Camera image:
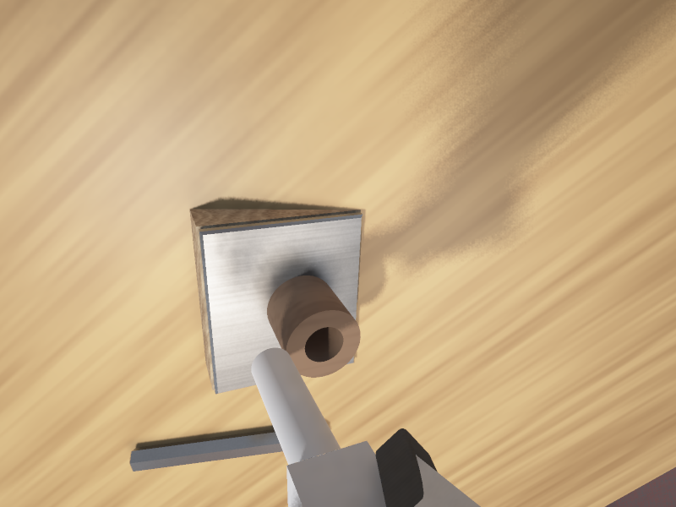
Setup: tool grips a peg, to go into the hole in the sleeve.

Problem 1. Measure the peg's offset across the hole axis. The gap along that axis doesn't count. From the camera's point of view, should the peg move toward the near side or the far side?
Toward the far side.
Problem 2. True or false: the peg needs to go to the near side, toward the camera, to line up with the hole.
False
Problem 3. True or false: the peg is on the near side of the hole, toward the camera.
True
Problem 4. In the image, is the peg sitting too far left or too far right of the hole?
Left
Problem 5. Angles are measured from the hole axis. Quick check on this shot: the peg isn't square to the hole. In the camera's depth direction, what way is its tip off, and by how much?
Away from the camera, 1.8°
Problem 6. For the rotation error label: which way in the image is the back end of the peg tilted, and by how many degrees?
Right, 1.9°
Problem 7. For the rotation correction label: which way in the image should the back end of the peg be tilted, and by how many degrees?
Left, 1.9°
